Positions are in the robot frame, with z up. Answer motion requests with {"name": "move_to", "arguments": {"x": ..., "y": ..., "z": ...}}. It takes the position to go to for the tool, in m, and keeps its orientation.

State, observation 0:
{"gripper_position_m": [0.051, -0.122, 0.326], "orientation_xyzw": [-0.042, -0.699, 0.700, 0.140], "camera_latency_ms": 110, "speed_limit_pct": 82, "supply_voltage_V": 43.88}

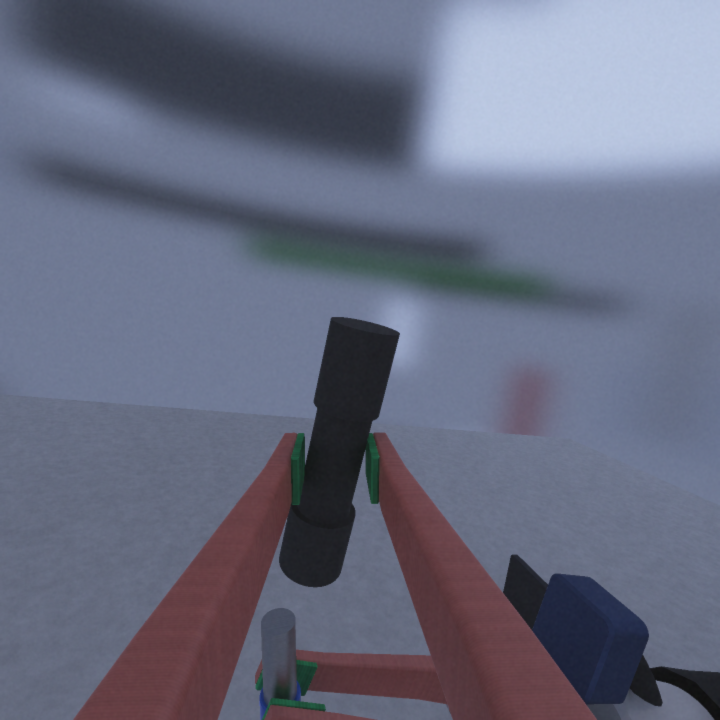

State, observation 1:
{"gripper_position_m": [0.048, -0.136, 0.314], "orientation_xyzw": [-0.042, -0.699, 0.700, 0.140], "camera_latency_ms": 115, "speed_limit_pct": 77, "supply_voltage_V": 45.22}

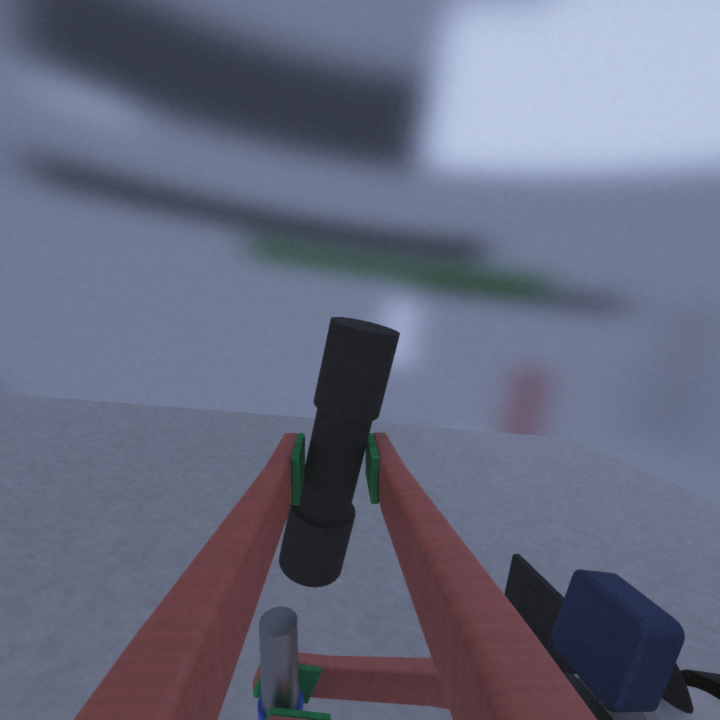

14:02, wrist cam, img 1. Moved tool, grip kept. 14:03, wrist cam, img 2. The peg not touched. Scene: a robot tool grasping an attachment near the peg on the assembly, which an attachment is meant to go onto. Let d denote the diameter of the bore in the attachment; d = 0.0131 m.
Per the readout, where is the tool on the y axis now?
-0.136
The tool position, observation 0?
[0.051, -0.122, 0.326]
